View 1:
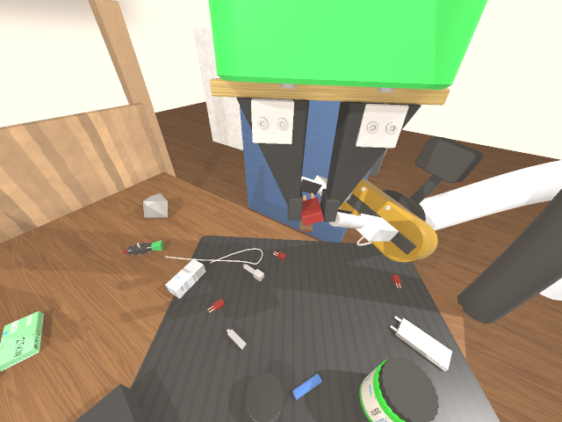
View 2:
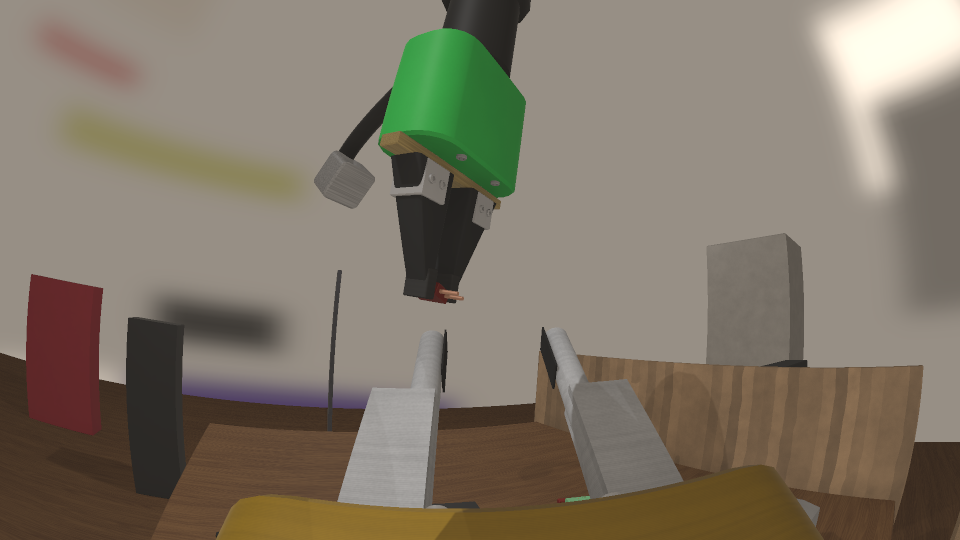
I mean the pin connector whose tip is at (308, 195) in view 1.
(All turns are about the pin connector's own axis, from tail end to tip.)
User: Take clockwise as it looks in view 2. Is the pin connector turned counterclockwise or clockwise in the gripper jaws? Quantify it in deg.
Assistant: clockwise, 20 degrees
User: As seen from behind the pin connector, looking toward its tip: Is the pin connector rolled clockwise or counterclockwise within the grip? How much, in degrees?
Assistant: counterclockwise, 20 degrees
